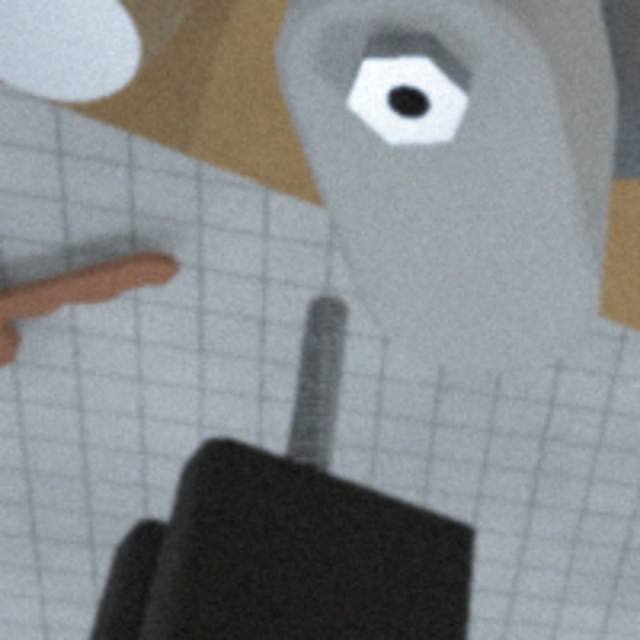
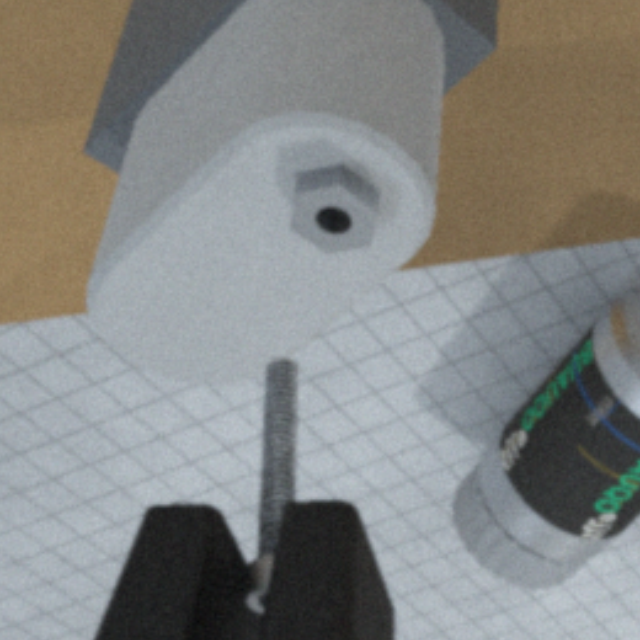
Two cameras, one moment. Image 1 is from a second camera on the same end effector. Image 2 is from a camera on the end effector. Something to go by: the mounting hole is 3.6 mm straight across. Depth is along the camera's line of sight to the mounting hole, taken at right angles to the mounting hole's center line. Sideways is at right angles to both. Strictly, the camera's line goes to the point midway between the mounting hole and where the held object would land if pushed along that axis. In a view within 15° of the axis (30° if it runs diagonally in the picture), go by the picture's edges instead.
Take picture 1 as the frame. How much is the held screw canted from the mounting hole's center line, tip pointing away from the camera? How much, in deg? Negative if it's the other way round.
3
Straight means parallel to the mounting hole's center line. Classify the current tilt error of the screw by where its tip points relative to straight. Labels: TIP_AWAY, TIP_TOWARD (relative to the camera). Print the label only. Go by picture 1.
TIP_AWAY
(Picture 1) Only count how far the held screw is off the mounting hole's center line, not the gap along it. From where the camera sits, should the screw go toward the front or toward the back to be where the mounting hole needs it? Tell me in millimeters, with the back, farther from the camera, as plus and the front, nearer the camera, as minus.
-2 mm
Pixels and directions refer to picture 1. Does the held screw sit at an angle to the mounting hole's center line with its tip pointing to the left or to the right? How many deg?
Left, 3°
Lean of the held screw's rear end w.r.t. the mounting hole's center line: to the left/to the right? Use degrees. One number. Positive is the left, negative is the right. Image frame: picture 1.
-3
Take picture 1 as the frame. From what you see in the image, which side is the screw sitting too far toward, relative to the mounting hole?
The left
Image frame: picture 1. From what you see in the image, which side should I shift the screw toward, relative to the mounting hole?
The right
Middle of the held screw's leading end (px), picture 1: (328,308)
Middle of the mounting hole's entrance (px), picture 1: (408,102)
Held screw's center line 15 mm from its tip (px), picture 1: (308,458)
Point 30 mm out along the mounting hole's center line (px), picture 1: (352,367)
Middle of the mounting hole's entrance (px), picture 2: (333,220)
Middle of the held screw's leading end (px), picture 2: (282,367)
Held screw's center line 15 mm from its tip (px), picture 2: (278,494)
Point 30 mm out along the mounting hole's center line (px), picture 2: (305,431)
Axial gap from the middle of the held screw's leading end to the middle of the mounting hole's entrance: 23 mm
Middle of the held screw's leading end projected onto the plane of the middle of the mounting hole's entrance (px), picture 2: (307,207)
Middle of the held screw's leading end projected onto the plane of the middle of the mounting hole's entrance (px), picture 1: (374,108)
